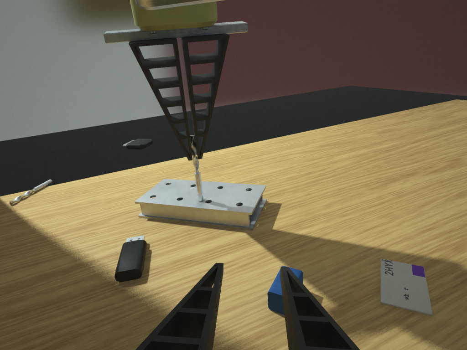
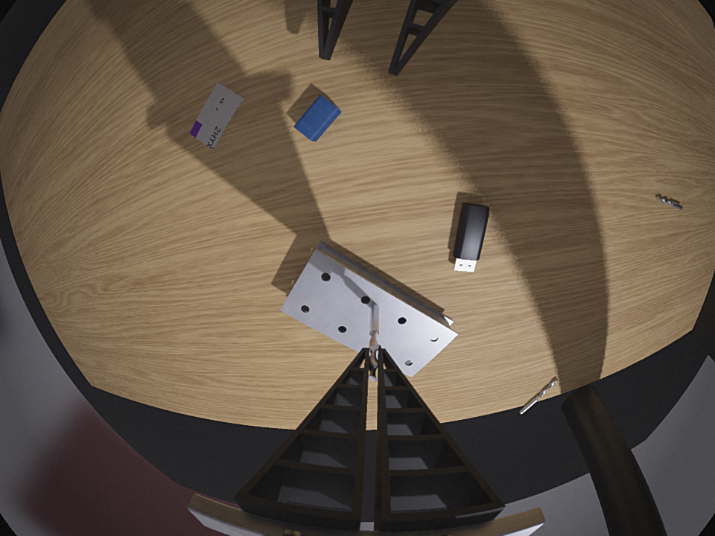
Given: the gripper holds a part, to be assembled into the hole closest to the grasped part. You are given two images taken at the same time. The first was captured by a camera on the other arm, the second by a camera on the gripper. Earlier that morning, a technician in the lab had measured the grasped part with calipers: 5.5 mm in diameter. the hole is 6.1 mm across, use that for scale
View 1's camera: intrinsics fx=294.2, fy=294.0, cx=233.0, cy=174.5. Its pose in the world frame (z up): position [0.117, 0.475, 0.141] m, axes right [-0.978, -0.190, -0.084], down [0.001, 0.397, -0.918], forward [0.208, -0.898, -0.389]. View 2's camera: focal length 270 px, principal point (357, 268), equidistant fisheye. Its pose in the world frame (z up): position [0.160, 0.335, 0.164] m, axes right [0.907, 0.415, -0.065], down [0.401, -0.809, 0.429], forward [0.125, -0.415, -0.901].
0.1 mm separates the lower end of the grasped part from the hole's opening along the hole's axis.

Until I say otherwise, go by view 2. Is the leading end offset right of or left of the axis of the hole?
right
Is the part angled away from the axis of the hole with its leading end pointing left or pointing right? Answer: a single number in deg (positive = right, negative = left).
0
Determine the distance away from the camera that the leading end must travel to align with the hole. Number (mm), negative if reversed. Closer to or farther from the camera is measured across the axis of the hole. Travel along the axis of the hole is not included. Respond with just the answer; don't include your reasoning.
-5
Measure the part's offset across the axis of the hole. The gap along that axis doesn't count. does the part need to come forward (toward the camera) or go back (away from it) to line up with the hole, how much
forward, 5 mm
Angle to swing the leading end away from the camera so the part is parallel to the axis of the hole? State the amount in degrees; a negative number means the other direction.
0
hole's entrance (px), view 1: (208, 201)
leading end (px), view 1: (201, 200)
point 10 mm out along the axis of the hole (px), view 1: (207, 191)
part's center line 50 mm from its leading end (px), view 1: (193, 148)
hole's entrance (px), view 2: (365, 300)
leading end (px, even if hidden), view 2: (374, 307)
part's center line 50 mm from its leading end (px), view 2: (373, 362)
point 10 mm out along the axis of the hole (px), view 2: (364, 308)
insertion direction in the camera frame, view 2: [0.07, -0.43, 0.90]
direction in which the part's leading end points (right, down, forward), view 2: [0.07, -0.43, 0.90]
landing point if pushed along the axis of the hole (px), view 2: (374, 307)
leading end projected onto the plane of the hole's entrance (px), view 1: (201, 200)
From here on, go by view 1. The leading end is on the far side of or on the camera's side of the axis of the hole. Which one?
far side
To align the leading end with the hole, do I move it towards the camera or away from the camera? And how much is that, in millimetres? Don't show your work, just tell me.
towards, 5 mm
